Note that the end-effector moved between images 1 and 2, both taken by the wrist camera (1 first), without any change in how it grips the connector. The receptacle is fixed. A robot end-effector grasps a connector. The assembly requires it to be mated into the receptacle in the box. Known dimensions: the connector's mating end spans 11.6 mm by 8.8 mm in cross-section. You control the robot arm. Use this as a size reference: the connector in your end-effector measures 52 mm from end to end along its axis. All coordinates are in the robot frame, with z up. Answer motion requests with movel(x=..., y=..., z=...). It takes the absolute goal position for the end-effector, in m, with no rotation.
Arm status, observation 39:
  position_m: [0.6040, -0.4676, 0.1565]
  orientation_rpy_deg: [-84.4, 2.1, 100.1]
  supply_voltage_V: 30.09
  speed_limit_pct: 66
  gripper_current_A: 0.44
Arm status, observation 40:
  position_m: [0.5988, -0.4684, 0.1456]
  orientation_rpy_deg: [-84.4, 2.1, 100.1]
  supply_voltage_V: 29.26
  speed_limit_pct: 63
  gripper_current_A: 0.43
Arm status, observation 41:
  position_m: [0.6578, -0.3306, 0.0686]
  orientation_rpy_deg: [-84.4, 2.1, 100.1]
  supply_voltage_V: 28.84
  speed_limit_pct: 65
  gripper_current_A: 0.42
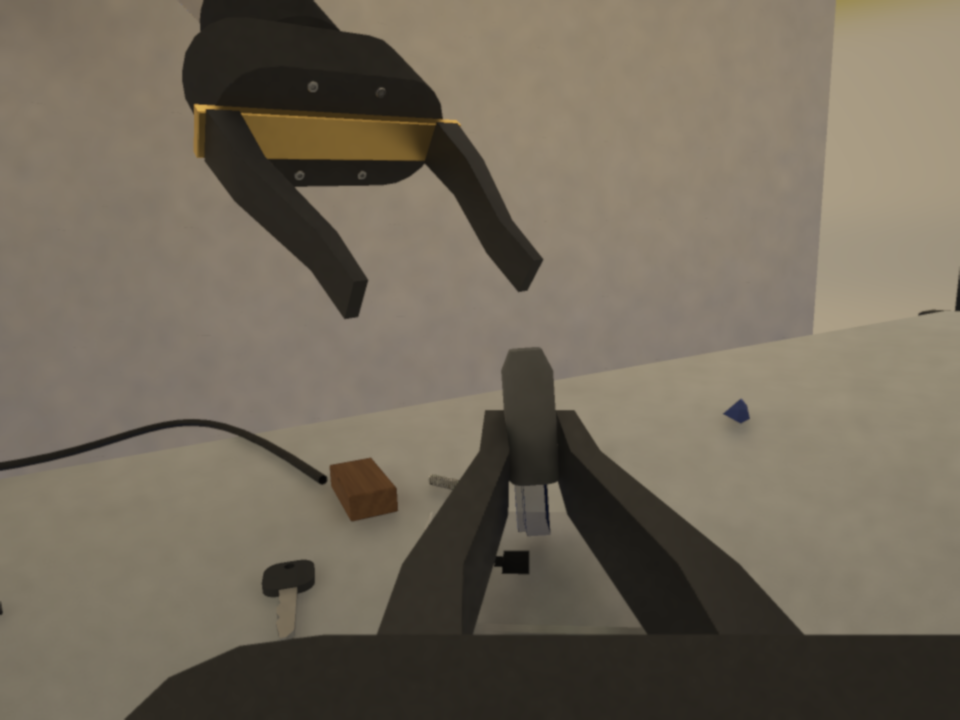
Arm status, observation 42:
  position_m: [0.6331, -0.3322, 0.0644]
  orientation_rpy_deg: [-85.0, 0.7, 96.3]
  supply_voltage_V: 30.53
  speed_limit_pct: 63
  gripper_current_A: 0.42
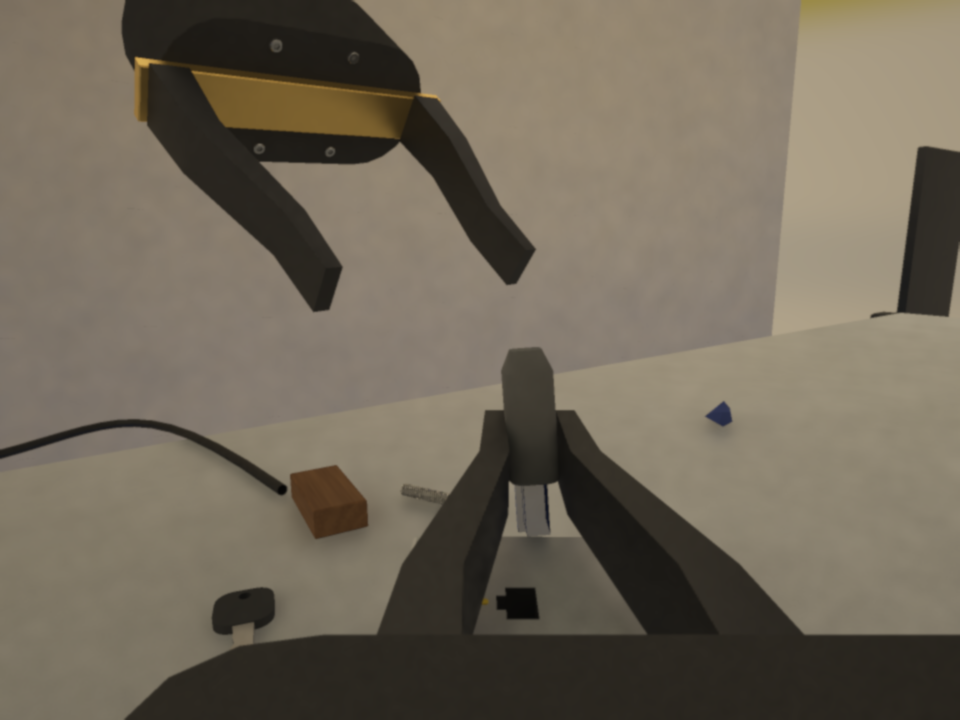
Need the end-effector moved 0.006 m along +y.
movel(x=0.6331, y=-0.3262, z=0.0644)
